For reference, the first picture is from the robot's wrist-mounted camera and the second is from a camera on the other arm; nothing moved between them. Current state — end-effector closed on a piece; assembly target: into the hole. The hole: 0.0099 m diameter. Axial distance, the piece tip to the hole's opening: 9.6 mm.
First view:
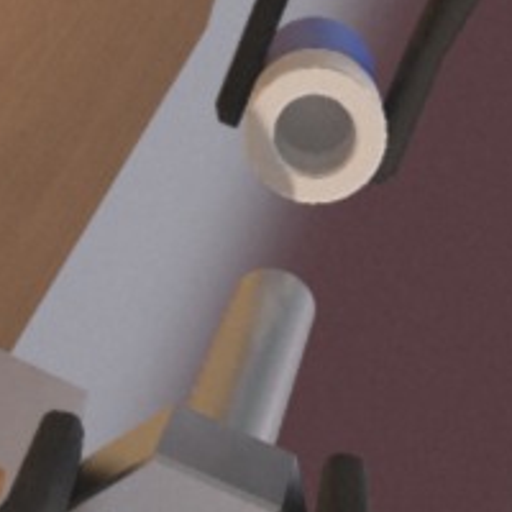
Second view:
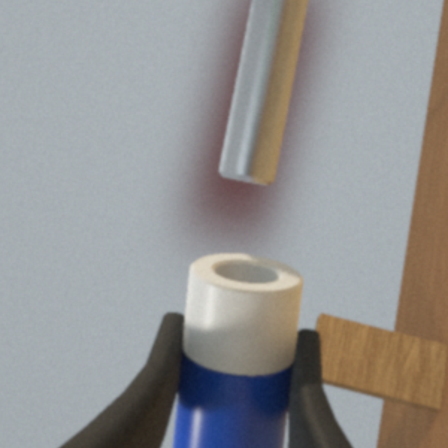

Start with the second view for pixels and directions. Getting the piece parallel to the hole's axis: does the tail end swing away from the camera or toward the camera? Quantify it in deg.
14° toward
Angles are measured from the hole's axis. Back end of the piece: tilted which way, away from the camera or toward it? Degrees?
Away from the camera, 14°
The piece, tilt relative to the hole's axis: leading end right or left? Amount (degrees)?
5° left
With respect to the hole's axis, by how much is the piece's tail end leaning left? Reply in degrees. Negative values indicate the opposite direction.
-5
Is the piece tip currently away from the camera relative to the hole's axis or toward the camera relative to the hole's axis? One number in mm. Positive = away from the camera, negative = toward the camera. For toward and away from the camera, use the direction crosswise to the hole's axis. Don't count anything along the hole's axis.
18.0
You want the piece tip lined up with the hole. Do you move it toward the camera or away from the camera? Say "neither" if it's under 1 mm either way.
Toward
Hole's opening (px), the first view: (314, 134)
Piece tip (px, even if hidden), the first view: (274, 301)
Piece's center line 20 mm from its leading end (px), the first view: (239, 399)
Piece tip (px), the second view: (245, 181)
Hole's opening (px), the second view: (247, 271)
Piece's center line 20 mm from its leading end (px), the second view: (267, 65)
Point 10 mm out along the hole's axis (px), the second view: (254, 206)
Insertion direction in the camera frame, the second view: [-0.10, 0.99, 0.13]
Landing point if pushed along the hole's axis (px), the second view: (239, 235)
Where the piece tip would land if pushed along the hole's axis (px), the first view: (276, 275)
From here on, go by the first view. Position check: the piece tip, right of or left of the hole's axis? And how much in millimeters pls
3.8 mm left
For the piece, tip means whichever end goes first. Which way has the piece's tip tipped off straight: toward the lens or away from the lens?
Toward the lens, by 12°.
